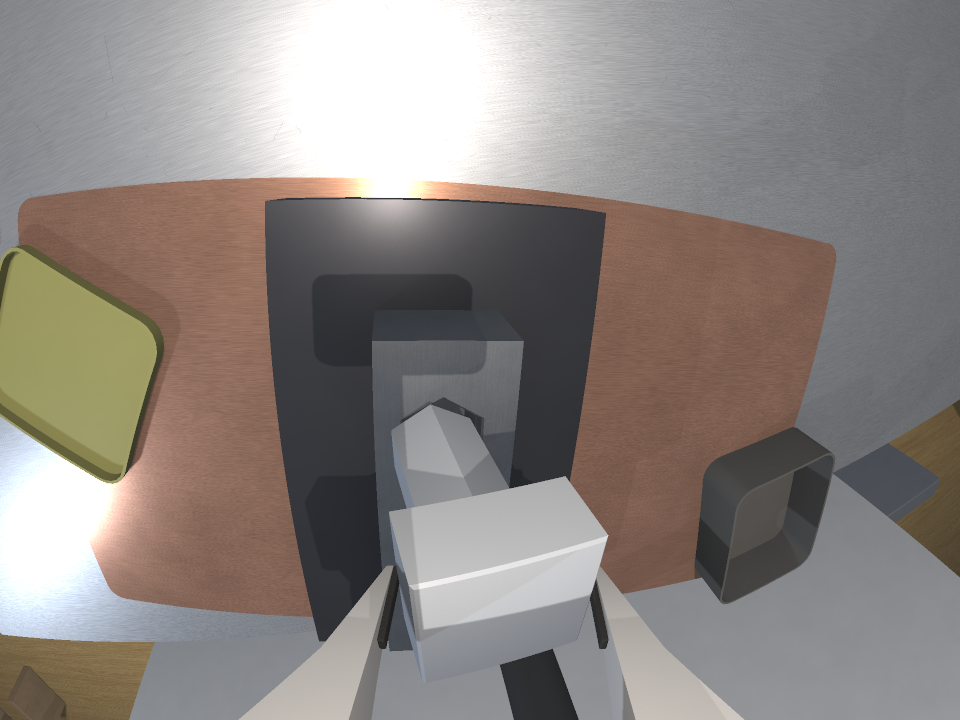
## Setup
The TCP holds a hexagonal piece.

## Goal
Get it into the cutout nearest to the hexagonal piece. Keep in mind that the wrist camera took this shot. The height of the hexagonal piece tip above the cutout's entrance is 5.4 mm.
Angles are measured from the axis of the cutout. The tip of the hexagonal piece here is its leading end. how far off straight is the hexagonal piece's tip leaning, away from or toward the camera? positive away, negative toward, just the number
-7°

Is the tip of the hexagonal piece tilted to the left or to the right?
The tip is tilted to the left.

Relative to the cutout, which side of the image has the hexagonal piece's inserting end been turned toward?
Left

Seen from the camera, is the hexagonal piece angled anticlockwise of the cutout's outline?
Yes

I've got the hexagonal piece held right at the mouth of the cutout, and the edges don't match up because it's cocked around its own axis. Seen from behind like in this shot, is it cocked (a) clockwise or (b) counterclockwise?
b

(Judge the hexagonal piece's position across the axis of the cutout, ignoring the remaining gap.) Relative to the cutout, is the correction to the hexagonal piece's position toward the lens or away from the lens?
Away from the lens

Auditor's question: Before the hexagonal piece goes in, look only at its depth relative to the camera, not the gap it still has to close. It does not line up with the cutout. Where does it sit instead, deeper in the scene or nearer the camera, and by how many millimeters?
Nearer the camera, 3.8 mm

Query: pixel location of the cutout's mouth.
[442, 440]

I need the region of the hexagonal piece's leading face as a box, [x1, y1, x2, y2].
[394, 407, 466, 472]

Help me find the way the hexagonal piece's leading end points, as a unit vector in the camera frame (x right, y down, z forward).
[-0.31, -0.43, 0.85]

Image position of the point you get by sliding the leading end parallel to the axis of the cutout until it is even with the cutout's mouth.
[430, 435]
